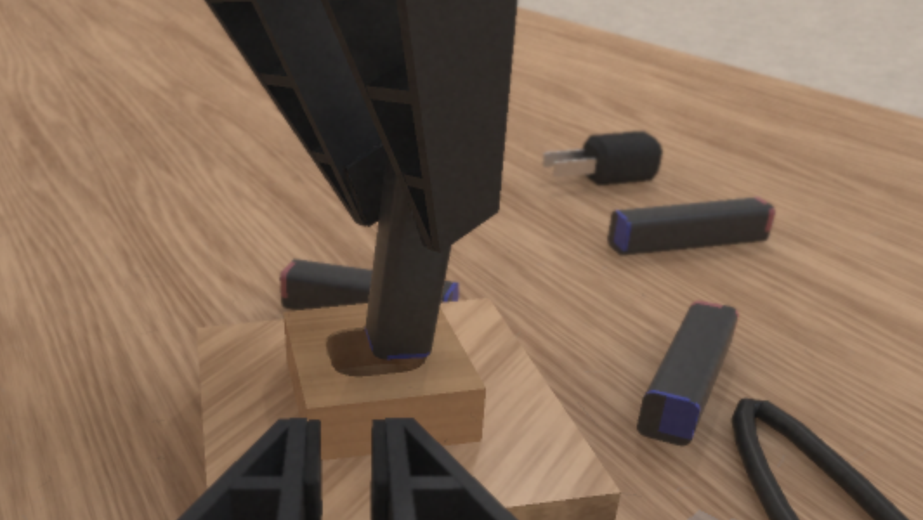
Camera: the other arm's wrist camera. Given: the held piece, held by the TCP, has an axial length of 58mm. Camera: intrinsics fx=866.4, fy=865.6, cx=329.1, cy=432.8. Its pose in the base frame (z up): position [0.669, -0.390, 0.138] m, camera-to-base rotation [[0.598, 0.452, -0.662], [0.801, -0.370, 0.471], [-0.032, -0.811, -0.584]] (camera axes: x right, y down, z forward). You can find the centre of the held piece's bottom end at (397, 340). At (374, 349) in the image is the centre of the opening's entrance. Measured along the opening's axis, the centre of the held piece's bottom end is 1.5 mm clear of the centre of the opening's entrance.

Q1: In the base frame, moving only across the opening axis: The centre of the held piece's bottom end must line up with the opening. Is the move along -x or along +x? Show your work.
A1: Move right ≈ -5.4 mm, along [0.64, 0.77, 0.00]
Move to the far side ≈ -1.5 mm, along [-0.77, 0.64, 0.00]
x: -5.4 × 0.64 + -1.5 × -0.77 = -2.3 mm
So: -x

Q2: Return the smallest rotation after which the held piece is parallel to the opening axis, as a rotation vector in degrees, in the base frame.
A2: [1, -9, 0]

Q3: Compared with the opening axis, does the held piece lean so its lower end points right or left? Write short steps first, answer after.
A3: Lower end at (397, 340)
20 mm back along its center line: (409, 267)
If it were straight, that would be at (398, 262)
The difference has a component of 10.2 px right
At about 4.53 px/mm, that's 10.2 / 4.53 = 2.3 mm
Its tail end leans asin(2.3 / 20) = 7° that way, so its lower end points left
So: Left

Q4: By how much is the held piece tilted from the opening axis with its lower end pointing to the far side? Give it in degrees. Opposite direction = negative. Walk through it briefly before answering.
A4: Lower end at (397, 340)
20 mm back along its center line: (409, 267)
If it were straight, that would be at (398, 262)
The difference has a component of 4.5 px to the near side
At about 1.93 px/mm, that's 4.5 / 1.93 = 2.3 mm
Its tail end leans asin(2.3 / 20) = 7° that way, so its lower end points to the far side
So: 7

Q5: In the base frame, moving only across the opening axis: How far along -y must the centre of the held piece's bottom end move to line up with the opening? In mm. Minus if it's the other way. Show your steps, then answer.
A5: Move right ≈ -5.4 mm, along [0.64, 0.77, 0.00]
Move to the far side ≈ -1.5 mm, along [-0.77, 0.64, 0.00]
y: -5.4 × 0.77 + -1.5 × 0.64 = -5.1 mm
So: 5.1

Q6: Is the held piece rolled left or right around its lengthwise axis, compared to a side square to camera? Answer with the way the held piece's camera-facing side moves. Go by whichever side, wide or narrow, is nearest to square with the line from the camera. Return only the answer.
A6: Right

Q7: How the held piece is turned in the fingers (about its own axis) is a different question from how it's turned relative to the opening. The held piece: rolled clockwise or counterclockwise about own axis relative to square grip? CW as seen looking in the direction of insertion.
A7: Clockwise

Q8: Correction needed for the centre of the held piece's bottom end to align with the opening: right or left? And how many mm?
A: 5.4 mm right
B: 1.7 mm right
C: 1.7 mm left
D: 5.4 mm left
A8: D

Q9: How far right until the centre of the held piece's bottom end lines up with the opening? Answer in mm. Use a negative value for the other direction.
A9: -5.4
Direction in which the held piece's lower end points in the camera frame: [-0.07, 0.73, 0.68]
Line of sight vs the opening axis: 60°
